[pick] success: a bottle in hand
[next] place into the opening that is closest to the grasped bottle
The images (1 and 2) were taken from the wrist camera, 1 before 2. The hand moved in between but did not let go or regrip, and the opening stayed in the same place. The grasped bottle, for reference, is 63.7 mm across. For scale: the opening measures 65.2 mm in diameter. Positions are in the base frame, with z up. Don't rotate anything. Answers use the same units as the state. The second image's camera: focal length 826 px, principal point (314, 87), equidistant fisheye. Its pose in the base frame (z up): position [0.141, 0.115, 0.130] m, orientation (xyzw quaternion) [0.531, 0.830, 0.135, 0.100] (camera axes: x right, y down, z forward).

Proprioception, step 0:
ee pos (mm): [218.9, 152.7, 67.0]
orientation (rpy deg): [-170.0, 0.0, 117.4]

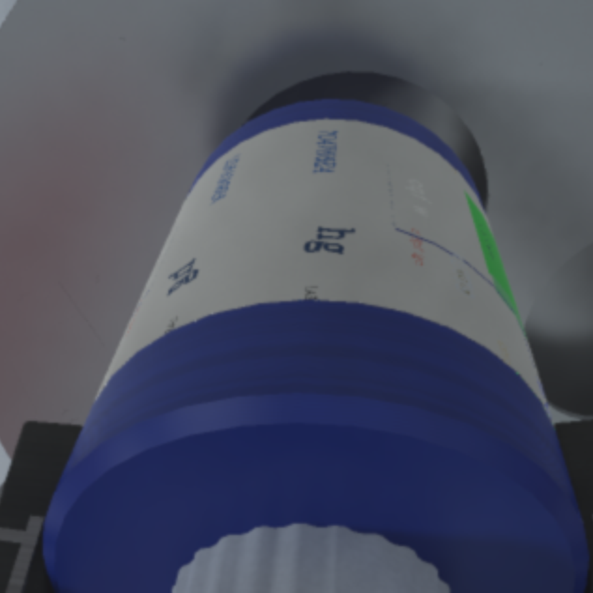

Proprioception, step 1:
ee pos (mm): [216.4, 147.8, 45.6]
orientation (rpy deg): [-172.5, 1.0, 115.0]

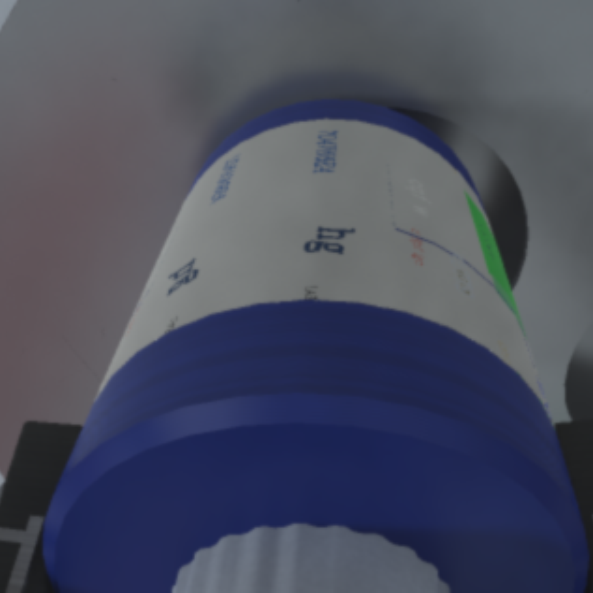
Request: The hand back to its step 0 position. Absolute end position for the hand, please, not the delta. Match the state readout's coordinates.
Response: [218.9, 152.7, 67.0]
